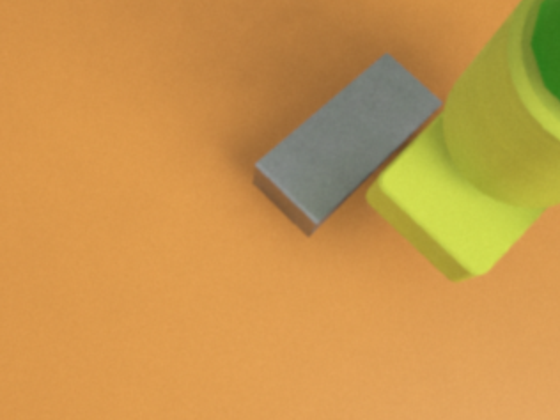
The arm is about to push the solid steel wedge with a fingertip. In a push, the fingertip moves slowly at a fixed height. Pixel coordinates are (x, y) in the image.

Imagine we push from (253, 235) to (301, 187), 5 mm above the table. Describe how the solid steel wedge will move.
It slides along with almost no turn.
